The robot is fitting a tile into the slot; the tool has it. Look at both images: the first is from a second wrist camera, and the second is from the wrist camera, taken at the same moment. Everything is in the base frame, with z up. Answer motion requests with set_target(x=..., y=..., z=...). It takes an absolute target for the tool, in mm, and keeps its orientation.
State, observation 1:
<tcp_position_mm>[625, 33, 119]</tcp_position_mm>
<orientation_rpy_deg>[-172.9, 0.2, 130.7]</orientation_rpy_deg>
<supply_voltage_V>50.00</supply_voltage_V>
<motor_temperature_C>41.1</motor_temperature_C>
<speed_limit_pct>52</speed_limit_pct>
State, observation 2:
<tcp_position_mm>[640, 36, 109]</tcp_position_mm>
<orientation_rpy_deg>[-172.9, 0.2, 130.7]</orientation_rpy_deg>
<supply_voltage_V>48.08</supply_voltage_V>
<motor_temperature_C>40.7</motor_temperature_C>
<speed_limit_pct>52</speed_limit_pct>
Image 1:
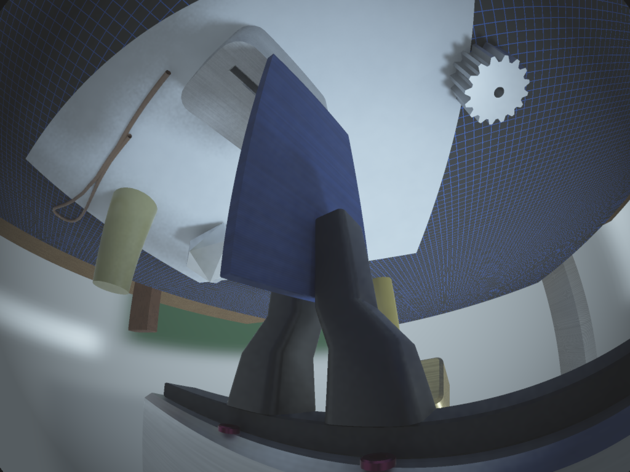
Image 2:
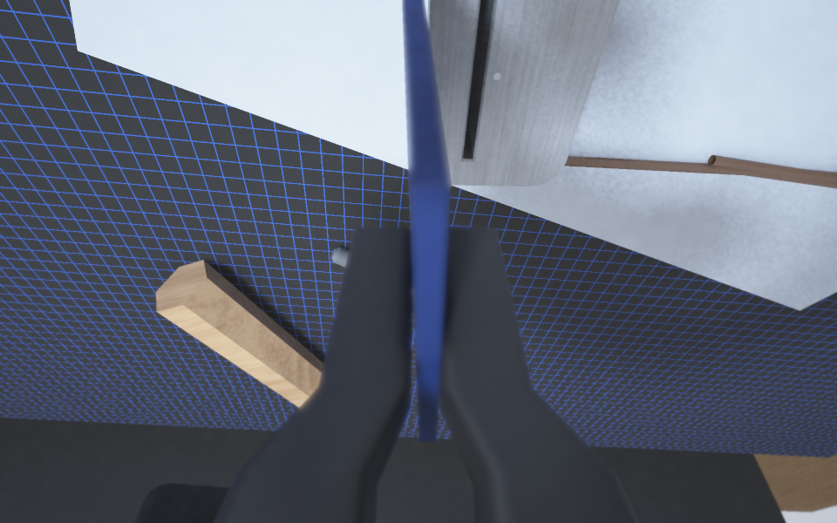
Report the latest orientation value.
[-172.9, 0.2, 130.7]
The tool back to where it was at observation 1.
set_target(x=625, y=33, z=119)
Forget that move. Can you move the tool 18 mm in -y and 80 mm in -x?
set_target(x=560, y=18, z=109)
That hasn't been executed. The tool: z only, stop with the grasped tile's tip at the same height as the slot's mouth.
set_target(x=640, y=36, z=103)
